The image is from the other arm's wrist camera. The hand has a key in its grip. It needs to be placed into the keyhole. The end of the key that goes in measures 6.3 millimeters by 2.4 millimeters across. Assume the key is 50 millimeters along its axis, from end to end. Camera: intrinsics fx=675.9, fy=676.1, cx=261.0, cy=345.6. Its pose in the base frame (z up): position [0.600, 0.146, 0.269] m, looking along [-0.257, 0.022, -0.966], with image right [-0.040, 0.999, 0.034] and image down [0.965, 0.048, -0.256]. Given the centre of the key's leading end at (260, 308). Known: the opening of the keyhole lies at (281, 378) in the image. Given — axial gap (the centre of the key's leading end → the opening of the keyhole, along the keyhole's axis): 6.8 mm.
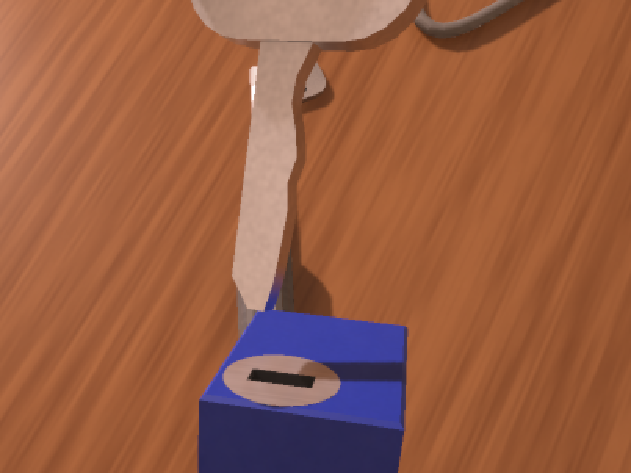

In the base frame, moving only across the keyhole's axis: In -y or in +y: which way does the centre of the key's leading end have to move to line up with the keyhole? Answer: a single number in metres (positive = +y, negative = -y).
0.003

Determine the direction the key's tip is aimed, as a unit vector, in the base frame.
[0.89, -0.08, -0.45]

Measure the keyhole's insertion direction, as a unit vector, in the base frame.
[0.79, 0.00, -0.61]

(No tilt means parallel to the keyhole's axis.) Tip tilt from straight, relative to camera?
10.9° toward the camera.

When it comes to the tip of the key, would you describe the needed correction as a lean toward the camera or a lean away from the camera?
Away

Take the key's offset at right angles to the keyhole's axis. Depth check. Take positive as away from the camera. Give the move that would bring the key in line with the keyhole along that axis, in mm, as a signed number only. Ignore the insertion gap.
-2

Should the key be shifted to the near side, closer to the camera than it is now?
Yes

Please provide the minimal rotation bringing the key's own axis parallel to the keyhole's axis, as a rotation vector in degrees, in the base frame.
[3, 11, 4]

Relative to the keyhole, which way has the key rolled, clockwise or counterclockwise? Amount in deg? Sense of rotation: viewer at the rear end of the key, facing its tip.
Clockwise, 15.2 deg

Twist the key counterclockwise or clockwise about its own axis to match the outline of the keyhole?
Counterclockwise

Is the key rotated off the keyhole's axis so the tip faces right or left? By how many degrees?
Left, 4.1 deg

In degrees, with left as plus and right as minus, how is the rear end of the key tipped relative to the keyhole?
-4.1°

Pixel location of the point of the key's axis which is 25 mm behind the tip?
(294, 54)

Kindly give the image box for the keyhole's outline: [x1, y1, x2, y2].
[246, 368, 315, 389]

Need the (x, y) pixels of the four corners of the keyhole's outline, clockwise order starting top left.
(252, 368), (315, 377), (311, 389), (246, 380)

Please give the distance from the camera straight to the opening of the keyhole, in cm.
7.1 cm

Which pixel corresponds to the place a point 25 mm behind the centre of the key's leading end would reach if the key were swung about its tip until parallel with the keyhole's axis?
(275, 46)

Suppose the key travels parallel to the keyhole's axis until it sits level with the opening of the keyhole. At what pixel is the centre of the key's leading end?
(257, 368)
